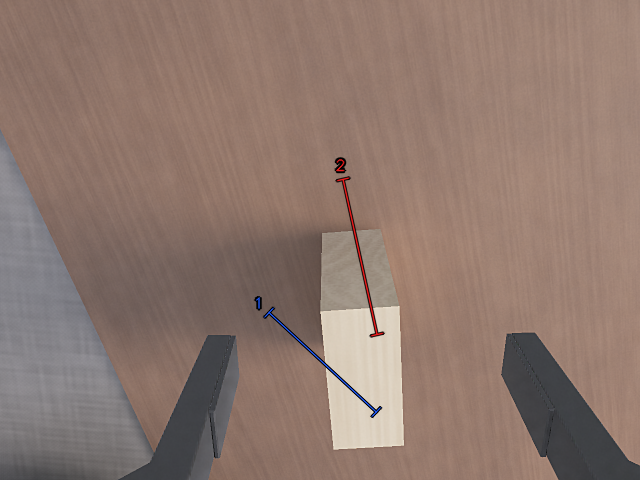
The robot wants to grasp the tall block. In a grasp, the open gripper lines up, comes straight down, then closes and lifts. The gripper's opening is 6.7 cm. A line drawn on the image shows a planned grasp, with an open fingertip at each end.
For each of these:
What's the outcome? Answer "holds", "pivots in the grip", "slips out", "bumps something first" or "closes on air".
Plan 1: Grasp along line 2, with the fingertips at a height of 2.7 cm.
bumps something first
